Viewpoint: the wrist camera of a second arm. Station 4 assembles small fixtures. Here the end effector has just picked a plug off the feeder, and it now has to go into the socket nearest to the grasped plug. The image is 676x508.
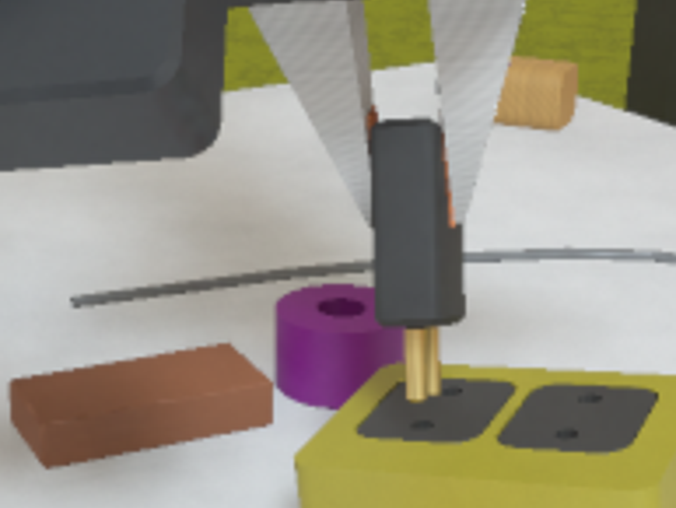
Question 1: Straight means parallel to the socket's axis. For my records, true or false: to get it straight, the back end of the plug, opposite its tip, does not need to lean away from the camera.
True
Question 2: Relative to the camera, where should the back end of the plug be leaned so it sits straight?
Toward the camera
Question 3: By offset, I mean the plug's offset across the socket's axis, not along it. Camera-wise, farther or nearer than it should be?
Nearer
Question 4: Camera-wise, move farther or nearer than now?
Farther
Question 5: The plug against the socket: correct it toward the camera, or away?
away
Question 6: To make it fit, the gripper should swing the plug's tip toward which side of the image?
Right
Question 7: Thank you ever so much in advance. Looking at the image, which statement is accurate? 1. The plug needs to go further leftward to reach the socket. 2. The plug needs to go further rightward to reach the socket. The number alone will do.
2
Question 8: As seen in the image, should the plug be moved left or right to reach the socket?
Right
